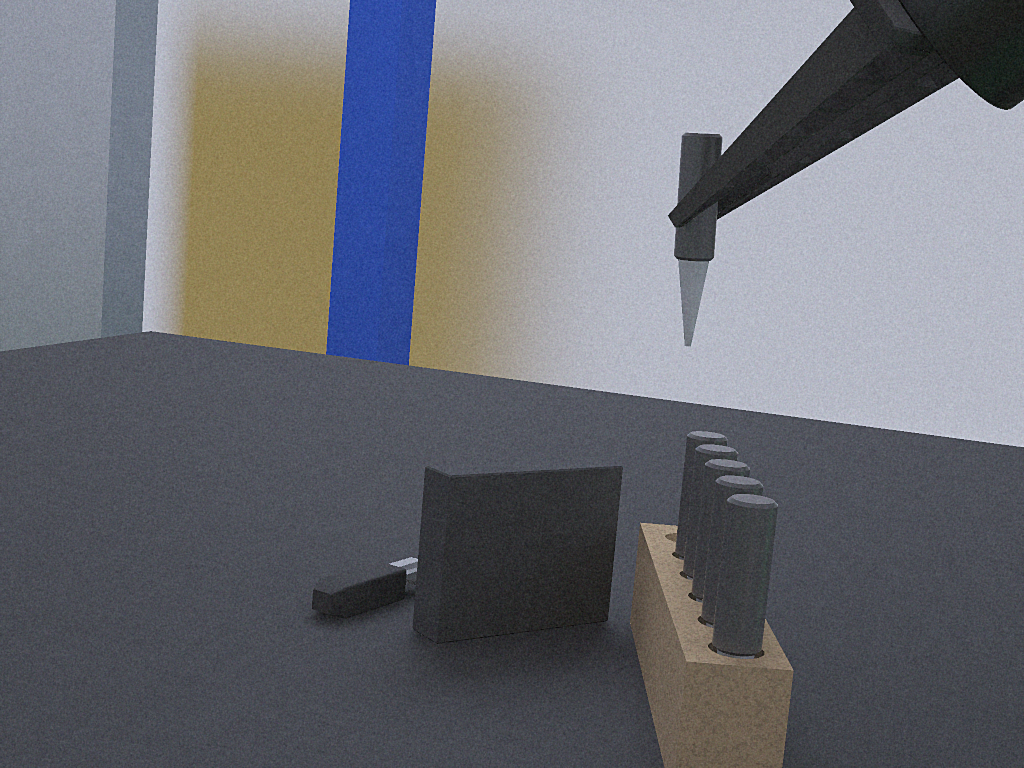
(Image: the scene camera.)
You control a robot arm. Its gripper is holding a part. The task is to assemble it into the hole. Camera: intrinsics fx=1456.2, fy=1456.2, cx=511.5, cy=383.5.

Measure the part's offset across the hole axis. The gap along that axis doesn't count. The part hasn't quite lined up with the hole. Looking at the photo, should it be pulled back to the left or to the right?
It should be pulled back to the right.

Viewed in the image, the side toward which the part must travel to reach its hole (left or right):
Right

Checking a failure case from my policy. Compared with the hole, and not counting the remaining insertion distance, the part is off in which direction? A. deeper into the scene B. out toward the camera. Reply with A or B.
B

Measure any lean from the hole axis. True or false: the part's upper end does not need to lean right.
false

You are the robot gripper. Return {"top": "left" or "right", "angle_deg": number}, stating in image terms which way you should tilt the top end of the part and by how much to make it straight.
{"top": "right", "angle_deg": 2}

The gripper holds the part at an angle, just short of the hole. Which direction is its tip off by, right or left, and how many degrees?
Right, 2 degrees

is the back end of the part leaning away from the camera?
no
